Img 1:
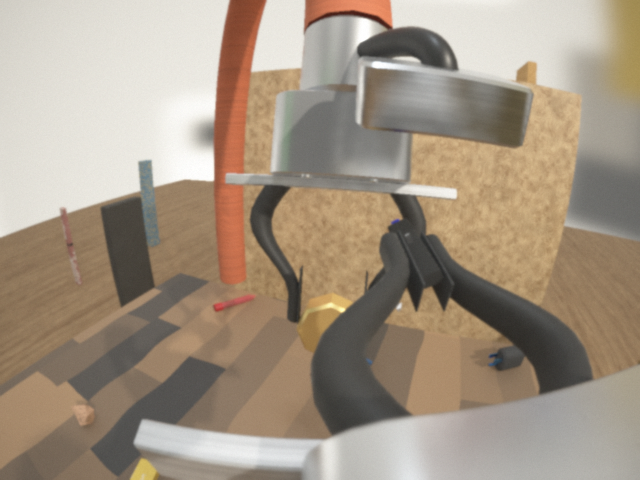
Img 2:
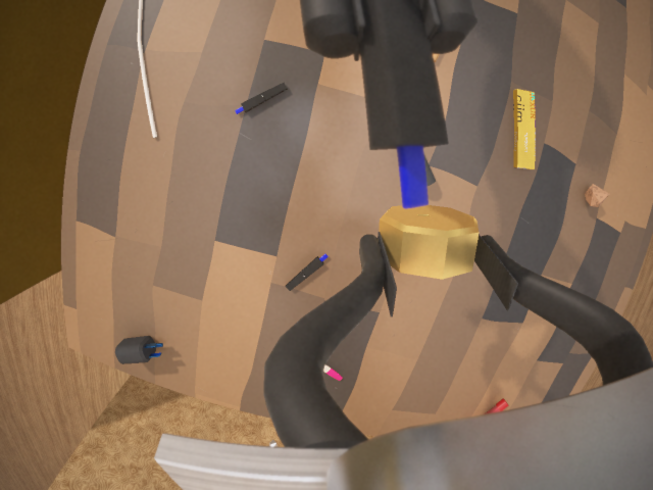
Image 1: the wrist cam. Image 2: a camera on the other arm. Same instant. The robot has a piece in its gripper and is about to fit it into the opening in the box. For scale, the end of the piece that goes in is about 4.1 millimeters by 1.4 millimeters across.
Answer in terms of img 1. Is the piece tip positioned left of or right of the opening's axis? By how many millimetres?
Right, 34.3 mm

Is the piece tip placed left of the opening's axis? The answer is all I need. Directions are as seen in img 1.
No

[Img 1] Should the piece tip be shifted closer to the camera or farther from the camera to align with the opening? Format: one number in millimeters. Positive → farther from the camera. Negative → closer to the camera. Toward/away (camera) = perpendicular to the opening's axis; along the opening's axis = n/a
66.5

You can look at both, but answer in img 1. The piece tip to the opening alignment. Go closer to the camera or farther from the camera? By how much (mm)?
Farther, 66.5 mm

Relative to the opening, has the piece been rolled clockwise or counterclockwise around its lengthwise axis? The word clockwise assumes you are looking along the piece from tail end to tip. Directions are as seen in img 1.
Counterclockwise

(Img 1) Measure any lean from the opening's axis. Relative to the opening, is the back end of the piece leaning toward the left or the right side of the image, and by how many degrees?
Toward the right side, 5 degrees

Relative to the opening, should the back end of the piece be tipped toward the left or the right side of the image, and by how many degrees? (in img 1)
Toward the left side, 5 degrees

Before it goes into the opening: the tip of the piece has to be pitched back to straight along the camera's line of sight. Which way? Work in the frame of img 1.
Away from the lens

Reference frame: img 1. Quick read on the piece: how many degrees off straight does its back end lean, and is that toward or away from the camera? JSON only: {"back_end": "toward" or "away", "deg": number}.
{"back_end": "away", "deg": 10}

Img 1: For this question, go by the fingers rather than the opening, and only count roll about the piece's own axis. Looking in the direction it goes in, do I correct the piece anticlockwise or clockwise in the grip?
clockwise
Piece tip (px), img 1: (395, 221)
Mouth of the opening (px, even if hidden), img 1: (333, 334)
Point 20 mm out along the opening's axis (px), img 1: (331, 353)
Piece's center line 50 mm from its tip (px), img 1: (431, 278)
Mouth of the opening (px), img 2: (423, 215)
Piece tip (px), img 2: (415, 206)
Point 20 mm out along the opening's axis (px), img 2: (427, 159)
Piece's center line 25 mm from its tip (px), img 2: (391, 21)
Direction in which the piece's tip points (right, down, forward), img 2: [0.12, 0.97, 0.21]
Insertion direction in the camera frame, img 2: [0.00, 0.93, 0.36]
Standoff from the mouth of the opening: 21.1 mm
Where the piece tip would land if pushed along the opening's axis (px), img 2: (400, 341)
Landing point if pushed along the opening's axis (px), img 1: (389, 213)

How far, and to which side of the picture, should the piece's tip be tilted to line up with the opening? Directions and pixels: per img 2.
9° to the left

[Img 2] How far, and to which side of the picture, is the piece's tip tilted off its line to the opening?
9° to the right
